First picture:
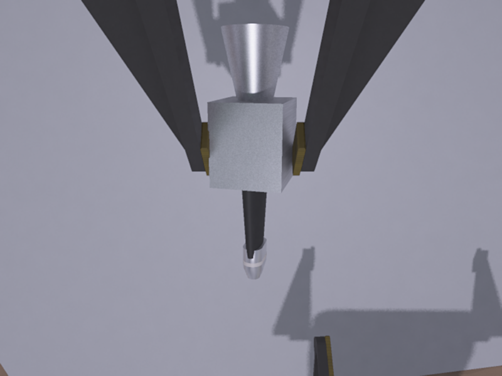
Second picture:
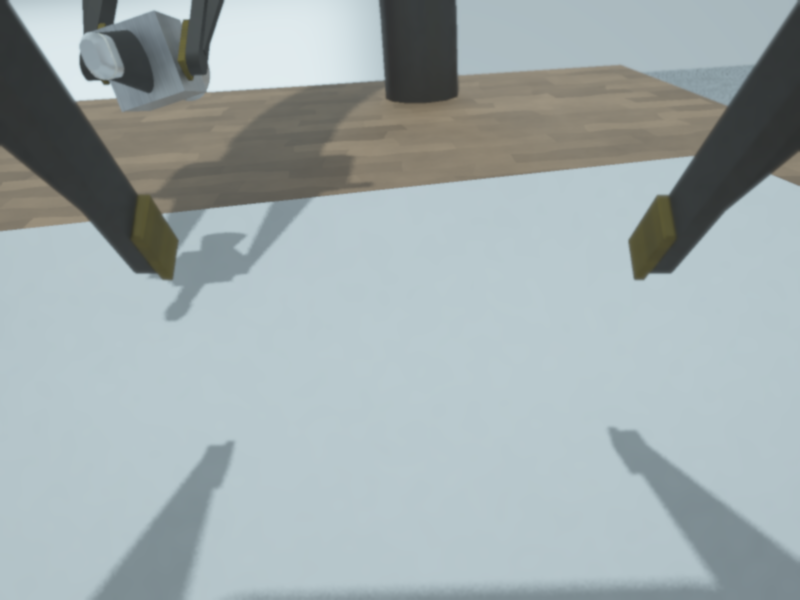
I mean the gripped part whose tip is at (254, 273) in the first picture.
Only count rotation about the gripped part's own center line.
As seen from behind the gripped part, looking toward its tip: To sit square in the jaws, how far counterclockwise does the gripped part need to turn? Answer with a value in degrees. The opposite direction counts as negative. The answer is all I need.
14
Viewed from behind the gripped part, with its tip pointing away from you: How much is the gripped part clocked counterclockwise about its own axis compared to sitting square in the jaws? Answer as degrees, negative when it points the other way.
-14
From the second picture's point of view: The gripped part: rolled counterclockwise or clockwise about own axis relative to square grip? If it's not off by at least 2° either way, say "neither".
Counterclockwise
